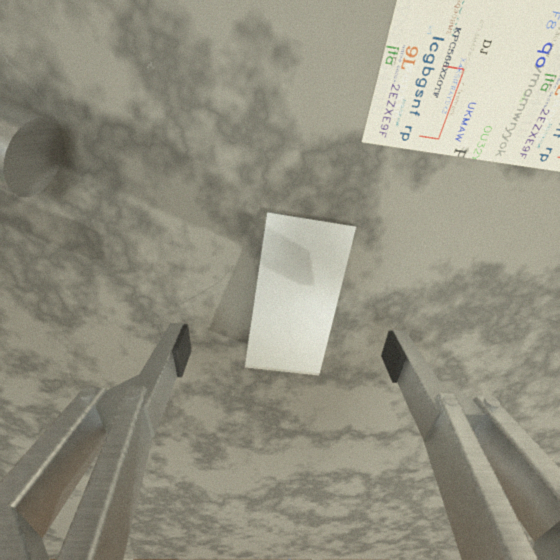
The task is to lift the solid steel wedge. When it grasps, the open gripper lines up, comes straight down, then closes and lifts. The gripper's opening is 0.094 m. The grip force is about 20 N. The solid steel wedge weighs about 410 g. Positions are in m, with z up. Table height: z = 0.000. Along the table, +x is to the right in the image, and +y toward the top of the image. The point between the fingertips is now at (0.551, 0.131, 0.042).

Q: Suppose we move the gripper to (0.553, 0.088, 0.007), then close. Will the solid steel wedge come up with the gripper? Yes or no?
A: Yes

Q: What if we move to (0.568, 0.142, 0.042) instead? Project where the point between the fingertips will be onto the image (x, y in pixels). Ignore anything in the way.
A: (325, 321)

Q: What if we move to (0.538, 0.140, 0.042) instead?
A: (262, 325)

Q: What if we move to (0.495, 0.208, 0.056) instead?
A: (109, 179)

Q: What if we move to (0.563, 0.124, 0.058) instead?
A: (317, 376)

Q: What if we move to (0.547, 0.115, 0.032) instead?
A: (280, 349)

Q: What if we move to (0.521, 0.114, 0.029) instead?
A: (233, 347)
